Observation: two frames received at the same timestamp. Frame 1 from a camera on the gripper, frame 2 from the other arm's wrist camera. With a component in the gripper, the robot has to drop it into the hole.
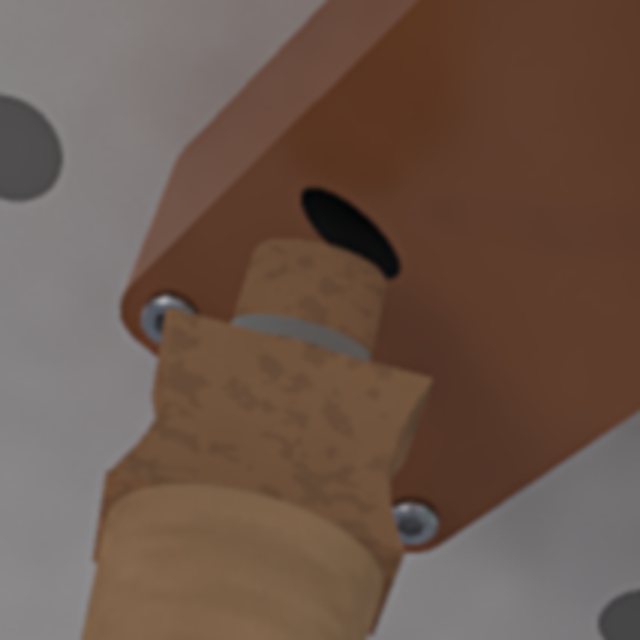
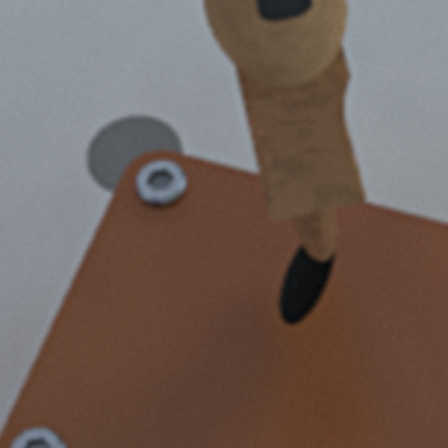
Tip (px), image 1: [321, 265]
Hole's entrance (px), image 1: [351, 234]
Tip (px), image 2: [313, 215]
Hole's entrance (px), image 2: [307, 276]
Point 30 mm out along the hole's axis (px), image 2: [293, 138]
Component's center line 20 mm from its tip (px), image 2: [295, 118]
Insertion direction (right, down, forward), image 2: [0.03, 0.57, 0.82]
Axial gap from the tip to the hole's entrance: 9.9 mm
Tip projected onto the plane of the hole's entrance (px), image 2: [317, 257]
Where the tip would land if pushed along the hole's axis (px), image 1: [333, 213]
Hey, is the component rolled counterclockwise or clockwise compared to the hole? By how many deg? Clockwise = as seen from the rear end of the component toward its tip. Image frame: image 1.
Counterclockwise, 30 degrees
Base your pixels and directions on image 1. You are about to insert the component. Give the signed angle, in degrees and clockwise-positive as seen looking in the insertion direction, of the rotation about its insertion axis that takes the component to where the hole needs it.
+30°
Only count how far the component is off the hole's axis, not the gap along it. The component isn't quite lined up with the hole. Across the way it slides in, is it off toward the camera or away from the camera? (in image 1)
toward
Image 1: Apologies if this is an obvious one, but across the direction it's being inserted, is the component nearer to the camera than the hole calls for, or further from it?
nearer
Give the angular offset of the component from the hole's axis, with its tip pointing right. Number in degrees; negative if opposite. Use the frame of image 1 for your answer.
1
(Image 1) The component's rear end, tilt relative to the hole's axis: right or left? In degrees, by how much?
Left, 1 degree
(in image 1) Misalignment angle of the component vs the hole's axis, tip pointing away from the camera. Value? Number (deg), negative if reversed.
-2
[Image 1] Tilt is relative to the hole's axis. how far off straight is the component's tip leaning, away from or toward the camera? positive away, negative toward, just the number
-2°
